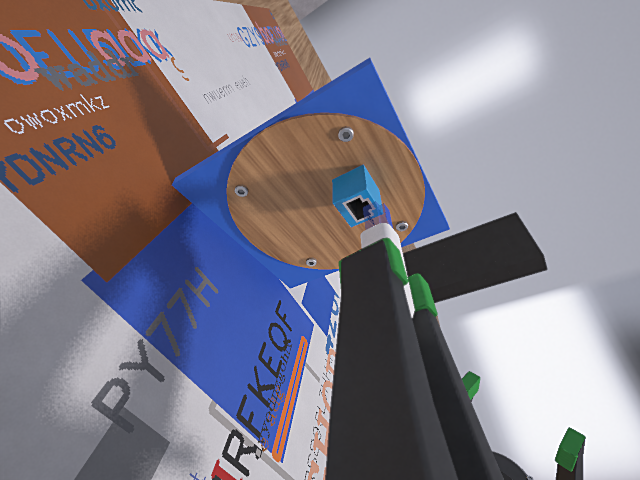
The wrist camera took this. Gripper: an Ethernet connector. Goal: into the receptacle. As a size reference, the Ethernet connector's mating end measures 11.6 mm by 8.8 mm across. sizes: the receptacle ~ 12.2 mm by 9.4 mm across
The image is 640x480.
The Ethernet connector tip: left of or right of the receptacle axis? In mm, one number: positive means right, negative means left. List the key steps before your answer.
Leading end at [375, 211], receptacle at [358, 209]
Gap along the axis ≈ 6.9 mm
Pushed straight in, it lands at [374, 201]
Its miss has a component of 16.5 px right
Scale that way ≈ 2.15 px/mm
Offset = 16.5 / 2.15 = 7.7 mm
=> +7.7
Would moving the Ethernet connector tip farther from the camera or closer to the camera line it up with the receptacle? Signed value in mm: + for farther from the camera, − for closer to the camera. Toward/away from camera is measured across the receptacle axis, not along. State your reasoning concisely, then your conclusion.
Leading end at [375, 211], receptacle at [358, 209]
Gap along the axis ≈ 6.9 mm
Pushed straight in, it lands at [374, 201]
Its miss has a component of 5.1 px closer to the camera
Scale that way ≈ 1.62 px/mm
Offset = 5.1 / 1.62 = 3.1 mm
=> +3.1
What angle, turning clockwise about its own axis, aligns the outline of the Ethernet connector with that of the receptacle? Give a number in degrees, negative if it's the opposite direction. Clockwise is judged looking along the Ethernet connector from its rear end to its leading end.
+5
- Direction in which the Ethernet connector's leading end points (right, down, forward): [0.00, -0.73, 0.68]
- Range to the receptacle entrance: 16.1 cm
